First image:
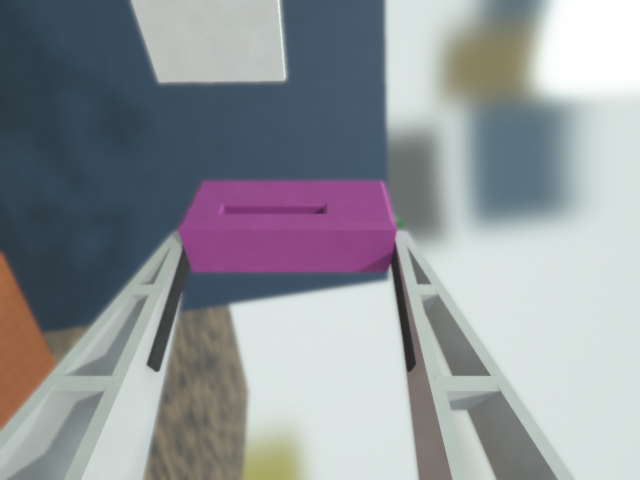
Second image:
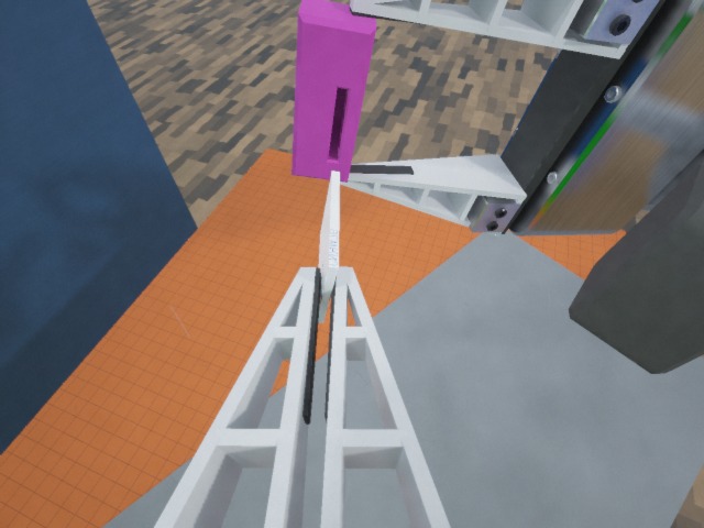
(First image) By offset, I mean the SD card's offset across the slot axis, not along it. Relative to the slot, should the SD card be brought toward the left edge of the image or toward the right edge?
It should be brought toward the right edge.

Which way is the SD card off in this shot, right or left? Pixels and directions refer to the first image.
It's off to the left.

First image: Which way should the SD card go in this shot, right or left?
It should go right.

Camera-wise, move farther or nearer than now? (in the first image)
Nearer

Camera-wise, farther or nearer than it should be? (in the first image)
Farther
